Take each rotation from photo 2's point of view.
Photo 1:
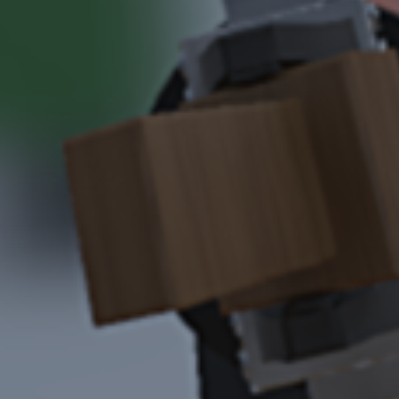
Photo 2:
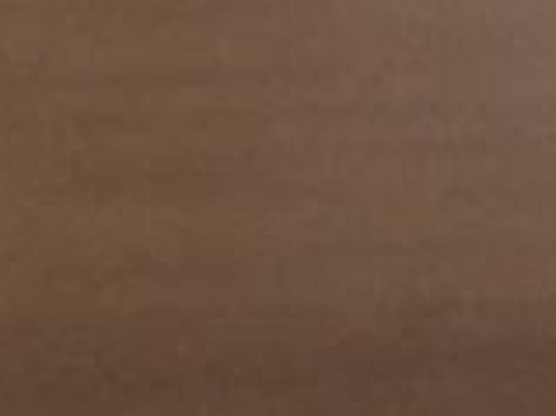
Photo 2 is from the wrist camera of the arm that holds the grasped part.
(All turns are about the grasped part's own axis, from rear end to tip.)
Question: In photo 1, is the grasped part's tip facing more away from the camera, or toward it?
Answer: Toward
